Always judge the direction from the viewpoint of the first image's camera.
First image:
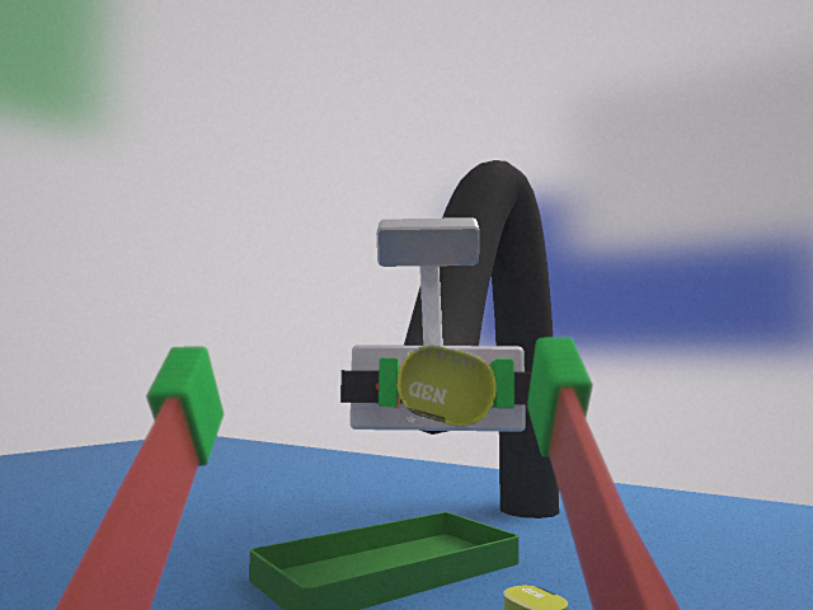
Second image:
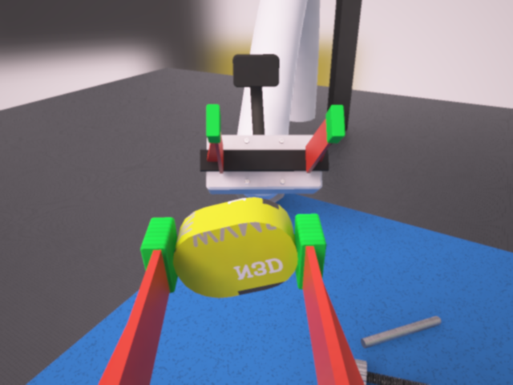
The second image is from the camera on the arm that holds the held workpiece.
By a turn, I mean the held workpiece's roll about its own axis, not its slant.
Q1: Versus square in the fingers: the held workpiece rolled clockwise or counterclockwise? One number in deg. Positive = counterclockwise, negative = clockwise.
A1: -14.5
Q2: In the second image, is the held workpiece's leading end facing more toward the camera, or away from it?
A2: Away
